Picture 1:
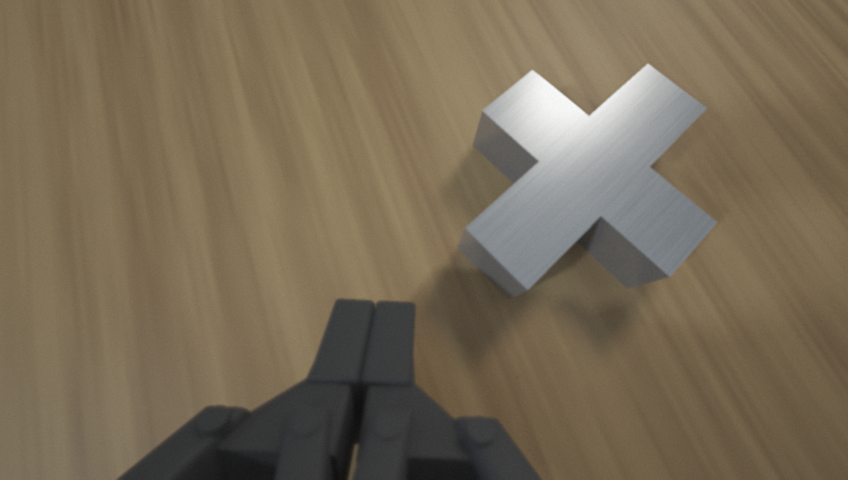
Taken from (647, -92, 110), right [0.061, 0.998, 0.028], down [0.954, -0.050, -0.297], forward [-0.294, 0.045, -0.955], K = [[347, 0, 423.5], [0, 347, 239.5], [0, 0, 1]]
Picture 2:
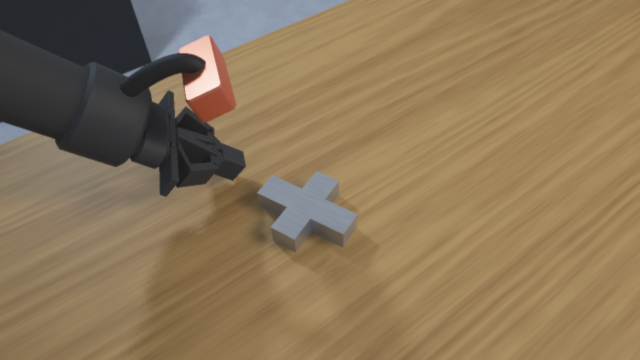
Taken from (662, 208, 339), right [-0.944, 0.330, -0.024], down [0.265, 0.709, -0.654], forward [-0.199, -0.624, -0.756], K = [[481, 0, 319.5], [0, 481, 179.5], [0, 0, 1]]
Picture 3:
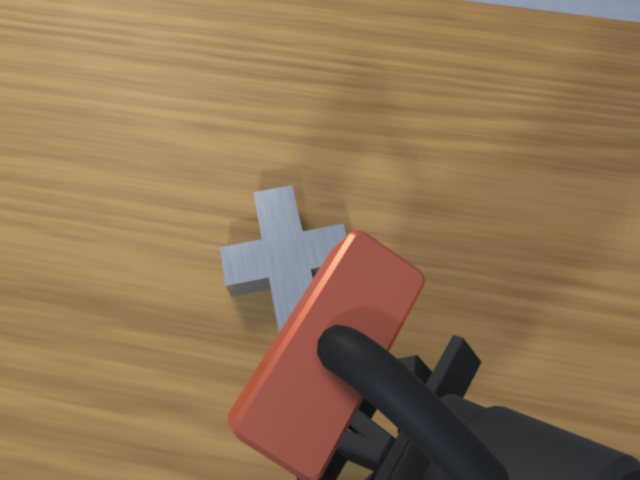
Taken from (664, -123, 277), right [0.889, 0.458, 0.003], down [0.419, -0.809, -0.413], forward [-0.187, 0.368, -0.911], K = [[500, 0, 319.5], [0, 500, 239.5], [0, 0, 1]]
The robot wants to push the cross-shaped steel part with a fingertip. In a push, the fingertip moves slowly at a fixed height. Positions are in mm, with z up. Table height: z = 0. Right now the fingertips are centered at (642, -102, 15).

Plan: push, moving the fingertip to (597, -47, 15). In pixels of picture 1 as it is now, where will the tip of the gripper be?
(551, 169)

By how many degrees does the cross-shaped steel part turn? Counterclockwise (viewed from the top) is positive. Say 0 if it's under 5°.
-7
